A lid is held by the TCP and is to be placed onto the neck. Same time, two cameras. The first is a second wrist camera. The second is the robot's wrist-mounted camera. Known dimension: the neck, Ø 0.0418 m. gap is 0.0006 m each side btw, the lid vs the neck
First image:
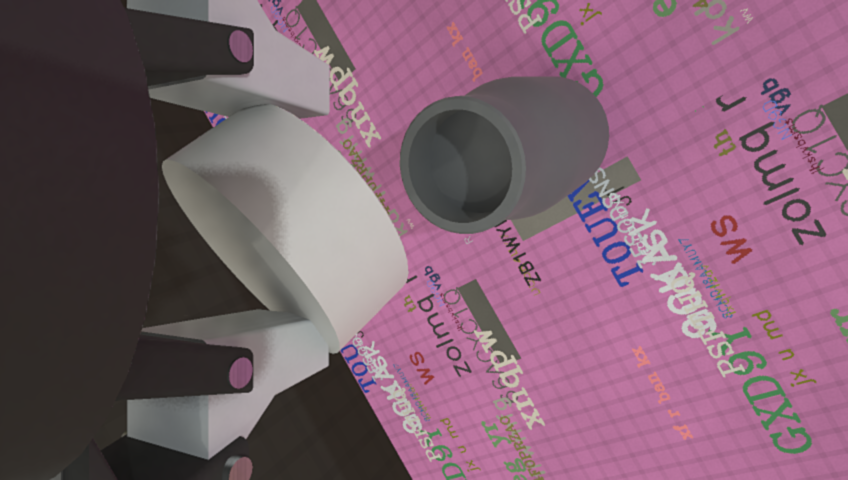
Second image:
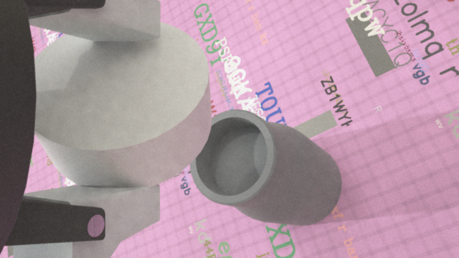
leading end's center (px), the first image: (322, 203)
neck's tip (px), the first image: (457, 167)
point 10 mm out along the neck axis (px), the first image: (443, 172)
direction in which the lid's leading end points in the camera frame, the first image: [0.65, -0.63, 0.42]
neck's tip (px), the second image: (229, 155)
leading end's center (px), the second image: (130, 121)
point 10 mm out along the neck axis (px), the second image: (218, 151)
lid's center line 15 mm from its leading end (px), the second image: (119, 85)
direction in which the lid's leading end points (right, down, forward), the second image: [0.00, 0.62, 0.78]
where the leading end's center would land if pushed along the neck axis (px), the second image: (230, 159)
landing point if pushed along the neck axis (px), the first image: (455, 161)
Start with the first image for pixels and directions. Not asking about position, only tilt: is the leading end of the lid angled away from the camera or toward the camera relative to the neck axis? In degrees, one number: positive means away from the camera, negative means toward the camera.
-29
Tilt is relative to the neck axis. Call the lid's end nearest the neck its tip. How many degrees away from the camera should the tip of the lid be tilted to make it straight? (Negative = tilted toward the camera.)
29°
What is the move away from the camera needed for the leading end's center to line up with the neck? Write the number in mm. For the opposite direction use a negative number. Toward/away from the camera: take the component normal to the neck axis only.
-0.2
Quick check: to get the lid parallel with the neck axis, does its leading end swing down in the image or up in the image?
down
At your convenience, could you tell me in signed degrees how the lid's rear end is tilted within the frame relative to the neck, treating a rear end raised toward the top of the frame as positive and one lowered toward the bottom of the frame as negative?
-21°
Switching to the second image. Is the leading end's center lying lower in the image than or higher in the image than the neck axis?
lower
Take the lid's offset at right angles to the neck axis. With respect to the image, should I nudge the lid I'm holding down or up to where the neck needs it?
up
